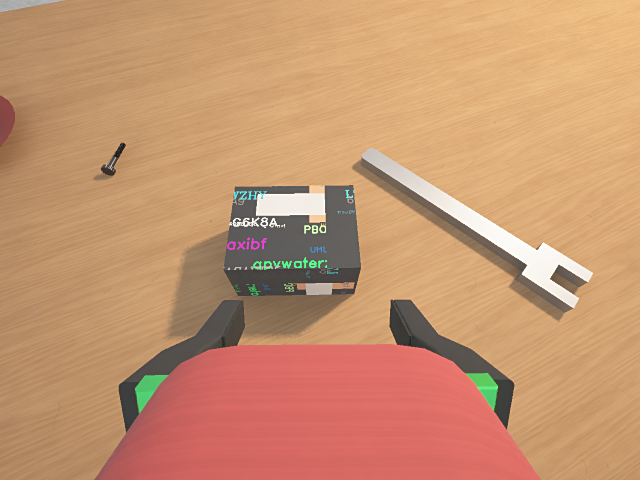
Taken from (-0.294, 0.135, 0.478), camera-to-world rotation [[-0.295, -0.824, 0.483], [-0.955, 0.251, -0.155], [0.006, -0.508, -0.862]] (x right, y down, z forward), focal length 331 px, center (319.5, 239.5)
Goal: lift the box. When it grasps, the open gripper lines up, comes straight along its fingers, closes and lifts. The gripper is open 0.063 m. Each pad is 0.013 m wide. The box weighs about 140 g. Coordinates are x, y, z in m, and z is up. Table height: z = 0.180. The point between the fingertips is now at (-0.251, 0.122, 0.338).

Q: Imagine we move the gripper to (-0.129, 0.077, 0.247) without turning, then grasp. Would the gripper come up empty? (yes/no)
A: yes

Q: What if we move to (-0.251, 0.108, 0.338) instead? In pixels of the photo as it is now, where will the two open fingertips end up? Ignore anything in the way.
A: (275, 306) and (419, 305)

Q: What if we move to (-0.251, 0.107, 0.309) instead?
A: (282, 323) and (404, 323)

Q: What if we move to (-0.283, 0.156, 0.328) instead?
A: (177, 423) and (337, 422)

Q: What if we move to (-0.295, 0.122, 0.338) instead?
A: (266, 425) and (437, 424)
